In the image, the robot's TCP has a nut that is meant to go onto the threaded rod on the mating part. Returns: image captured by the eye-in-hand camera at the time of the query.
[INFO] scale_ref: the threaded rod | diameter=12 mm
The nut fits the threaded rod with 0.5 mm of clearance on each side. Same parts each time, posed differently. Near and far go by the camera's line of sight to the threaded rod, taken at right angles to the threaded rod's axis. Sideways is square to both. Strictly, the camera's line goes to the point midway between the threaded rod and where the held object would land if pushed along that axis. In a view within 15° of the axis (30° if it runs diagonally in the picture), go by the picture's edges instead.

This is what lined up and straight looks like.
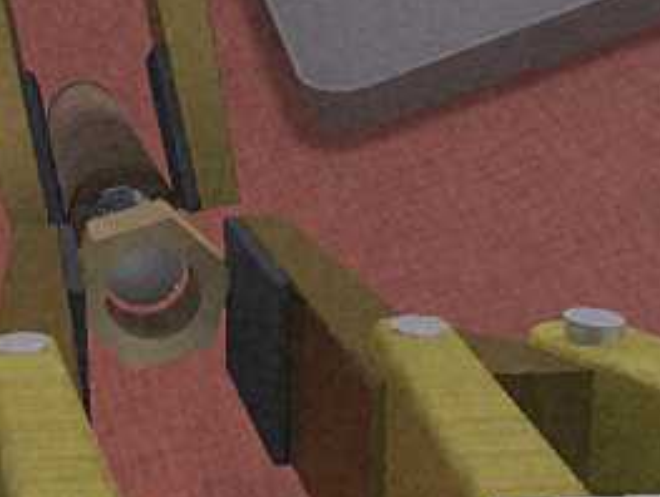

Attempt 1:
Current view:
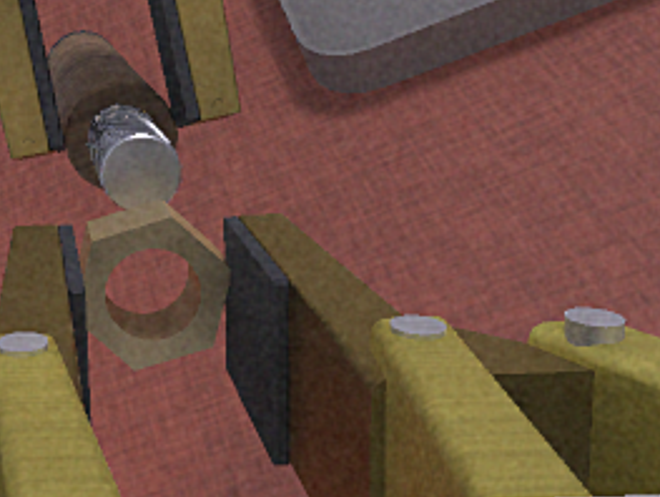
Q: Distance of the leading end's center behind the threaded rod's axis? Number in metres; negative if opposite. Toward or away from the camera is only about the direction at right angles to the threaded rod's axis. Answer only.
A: 0.0132
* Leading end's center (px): [143, 270]
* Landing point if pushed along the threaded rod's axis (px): [143, 270]

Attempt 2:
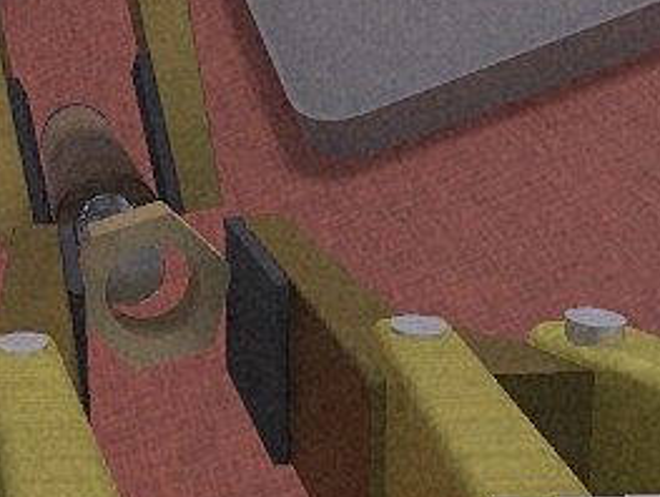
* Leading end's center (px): [144, 274]
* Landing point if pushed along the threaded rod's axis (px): [142, 269]

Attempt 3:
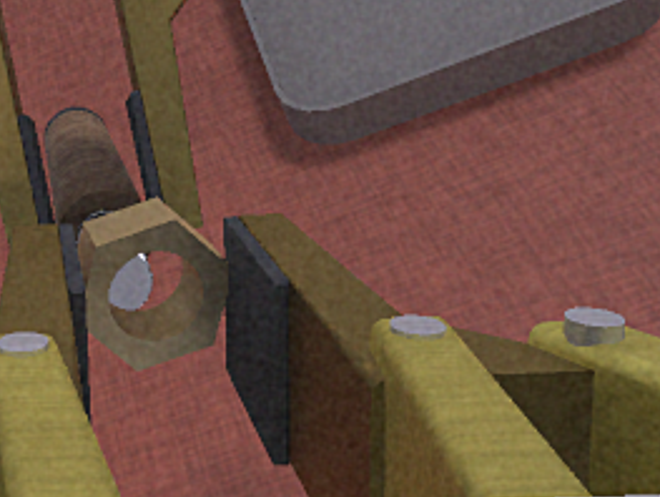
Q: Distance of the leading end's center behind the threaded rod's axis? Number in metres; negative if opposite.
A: -0.0114
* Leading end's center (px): [138, 268]
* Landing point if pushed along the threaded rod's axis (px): [119, 216]

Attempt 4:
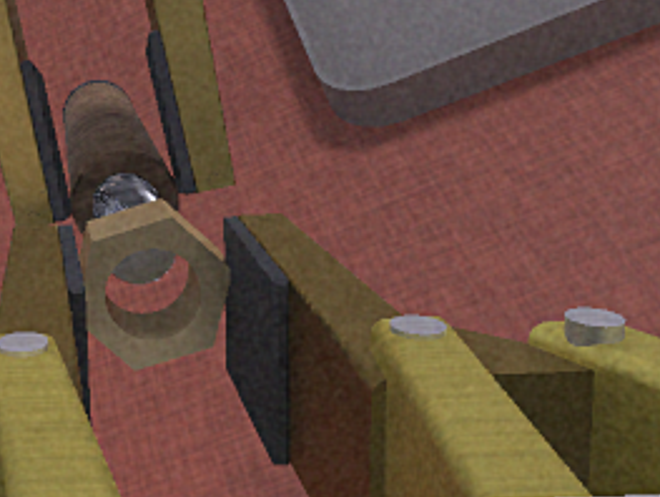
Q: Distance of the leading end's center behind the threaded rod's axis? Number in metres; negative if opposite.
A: 0.0015
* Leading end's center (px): [143, 270]
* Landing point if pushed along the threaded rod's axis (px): [139, 258]

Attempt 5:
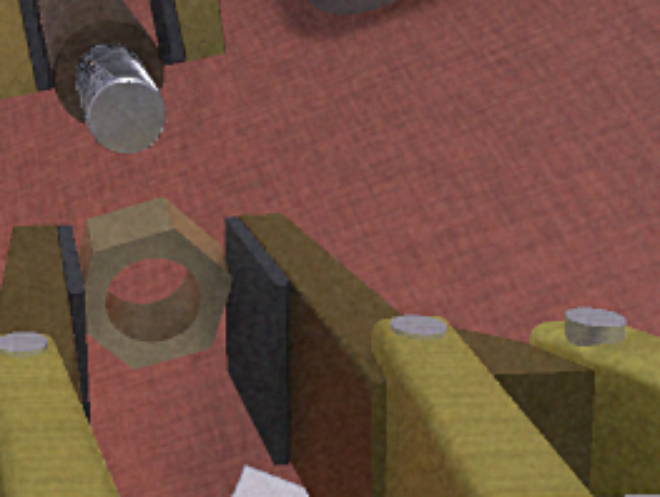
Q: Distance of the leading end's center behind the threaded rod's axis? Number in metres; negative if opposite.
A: 0.0197
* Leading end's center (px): [143, 264]
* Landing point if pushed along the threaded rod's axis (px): [137, 247]
